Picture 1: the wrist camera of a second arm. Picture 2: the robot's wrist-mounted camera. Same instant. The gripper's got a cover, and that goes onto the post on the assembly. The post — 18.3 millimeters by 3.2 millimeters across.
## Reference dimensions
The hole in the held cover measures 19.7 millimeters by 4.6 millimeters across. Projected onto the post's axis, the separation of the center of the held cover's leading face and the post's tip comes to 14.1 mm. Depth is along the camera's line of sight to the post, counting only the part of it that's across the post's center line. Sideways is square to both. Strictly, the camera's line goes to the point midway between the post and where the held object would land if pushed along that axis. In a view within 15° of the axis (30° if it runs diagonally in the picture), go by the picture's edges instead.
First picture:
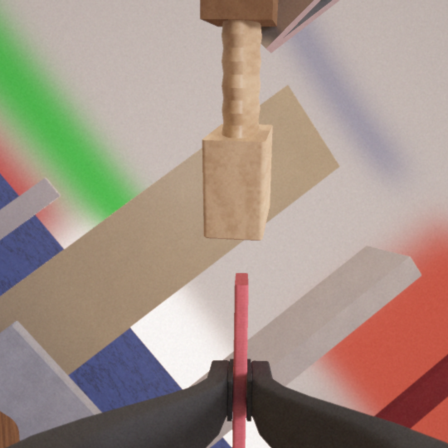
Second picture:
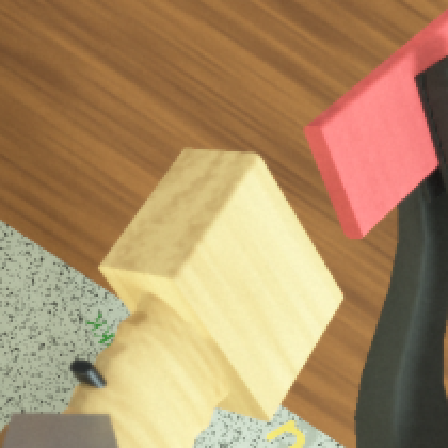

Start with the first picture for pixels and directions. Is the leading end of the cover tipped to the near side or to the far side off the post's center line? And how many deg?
Far side, 15.5°

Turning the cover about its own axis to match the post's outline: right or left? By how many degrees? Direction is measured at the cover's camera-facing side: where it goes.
Right, 6.1°

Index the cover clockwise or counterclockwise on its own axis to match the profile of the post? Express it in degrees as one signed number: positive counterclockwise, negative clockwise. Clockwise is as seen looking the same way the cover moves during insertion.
6.1

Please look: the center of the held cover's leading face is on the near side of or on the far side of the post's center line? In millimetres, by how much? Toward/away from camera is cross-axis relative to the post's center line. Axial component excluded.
Far side, 2 mm

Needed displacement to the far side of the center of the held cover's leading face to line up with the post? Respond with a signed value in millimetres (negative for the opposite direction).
-2
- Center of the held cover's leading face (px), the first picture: (240, 220)
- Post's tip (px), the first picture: (241, 278)
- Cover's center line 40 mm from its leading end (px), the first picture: (242, 40)
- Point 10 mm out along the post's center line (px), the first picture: (242, 237)
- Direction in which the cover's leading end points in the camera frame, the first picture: [-0.01, 0.93, 0.37]
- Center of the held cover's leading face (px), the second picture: (265, 223)
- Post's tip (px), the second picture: (333, 183)
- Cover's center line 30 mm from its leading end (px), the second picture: (148, 400)
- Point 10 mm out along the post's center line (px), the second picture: (291, 220)
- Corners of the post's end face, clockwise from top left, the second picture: (301, 126), (319, 125), (364, 239), (346, 238)
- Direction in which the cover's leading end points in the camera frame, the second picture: [0.57, -0.70, 0.43]
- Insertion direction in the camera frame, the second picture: [0.70, -0.48, 0.53]
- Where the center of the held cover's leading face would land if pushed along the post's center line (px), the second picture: (324, 171)
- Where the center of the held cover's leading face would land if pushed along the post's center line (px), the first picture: (239, 277)

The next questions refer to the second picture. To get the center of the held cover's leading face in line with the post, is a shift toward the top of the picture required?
No
